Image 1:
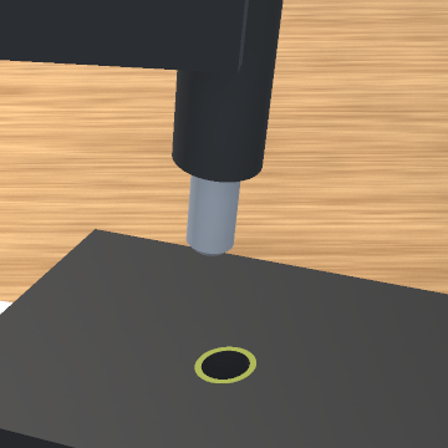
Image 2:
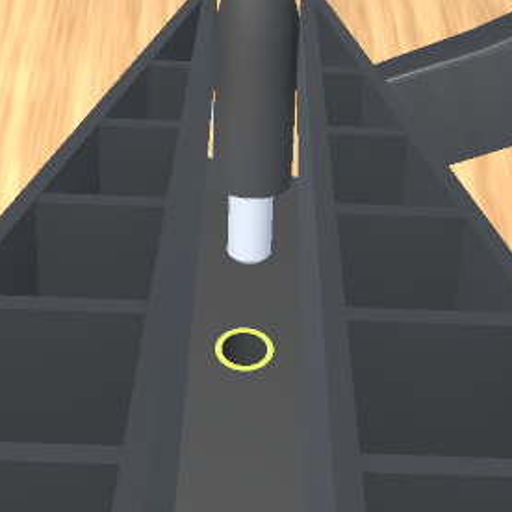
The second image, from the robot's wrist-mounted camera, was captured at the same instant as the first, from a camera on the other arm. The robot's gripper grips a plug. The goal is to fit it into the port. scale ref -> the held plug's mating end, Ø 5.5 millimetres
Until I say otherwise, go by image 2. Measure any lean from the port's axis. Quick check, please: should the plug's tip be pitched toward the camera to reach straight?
No
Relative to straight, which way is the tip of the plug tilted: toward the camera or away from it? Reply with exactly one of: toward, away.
toward
